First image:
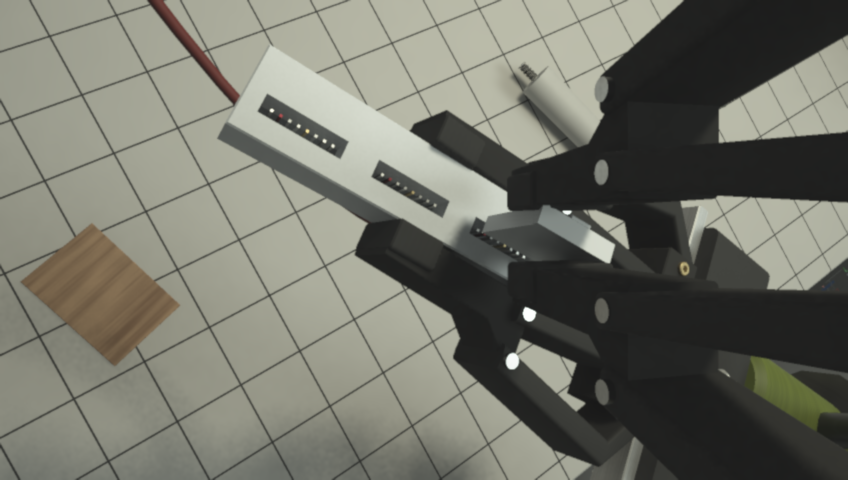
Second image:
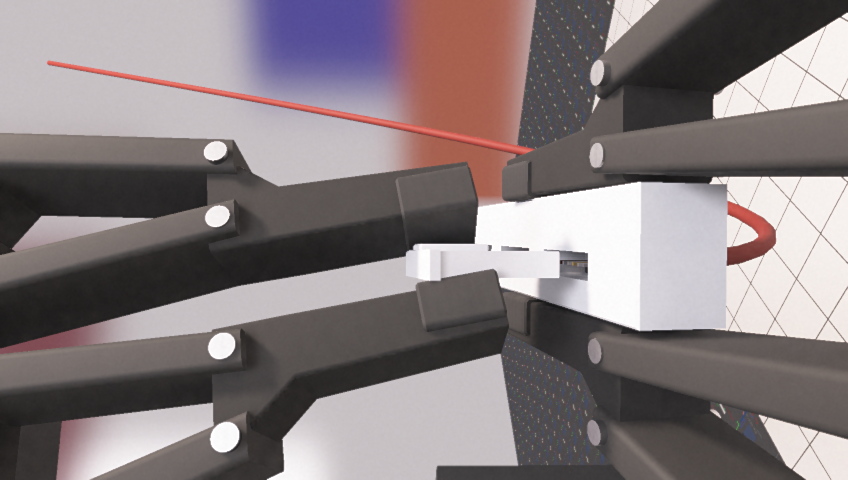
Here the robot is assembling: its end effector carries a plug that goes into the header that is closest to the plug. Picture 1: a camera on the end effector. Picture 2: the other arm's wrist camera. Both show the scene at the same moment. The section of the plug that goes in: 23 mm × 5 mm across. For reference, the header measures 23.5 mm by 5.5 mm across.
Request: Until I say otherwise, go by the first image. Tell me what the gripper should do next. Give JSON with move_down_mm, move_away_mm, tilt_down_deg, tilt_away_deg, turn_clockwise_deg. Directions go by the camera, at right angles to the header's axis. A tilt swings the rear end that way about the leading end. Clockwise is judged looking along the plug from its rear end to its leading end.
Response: {"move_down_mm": 0.0, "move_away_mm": 0.0, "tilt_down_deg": -1, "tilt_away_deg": -2, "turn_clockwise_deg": 2}
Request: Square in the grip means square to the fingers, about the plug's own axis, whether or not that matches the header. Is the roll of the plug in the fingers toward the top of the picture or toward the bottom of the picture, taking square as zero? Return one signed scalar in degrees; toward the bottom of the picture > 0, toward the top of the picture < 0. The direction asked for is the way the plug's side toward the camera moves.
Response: -26.1
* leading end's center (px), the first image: [515, 241]
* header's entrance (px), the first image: [504, 243]
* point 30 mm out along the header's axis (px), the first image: [571, 233]
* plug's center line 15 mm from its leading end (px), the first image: [550, 237]
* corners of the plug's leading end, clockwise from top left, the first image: [487, 216], [548, 250], [543, 265], [481, 232]
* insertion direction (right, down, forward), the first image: [-0.44, 0.09, 0.89]
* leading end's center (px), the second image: [536, 263]
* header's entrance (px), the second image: [563, 263]
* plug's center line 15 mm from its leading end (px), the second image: [466, 263]
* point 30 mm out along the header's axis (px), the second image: [422, 264]
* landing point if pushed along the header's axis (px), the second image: [563, 263]
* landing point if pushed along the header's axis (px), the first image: [504, 243]
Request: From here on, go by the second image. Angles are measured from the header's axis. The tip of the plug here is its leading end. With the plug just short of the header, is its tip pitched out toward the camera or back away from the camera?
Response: Back away from the camera
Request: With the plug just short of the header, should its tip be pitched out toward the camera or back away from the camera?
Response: Out toward the camera
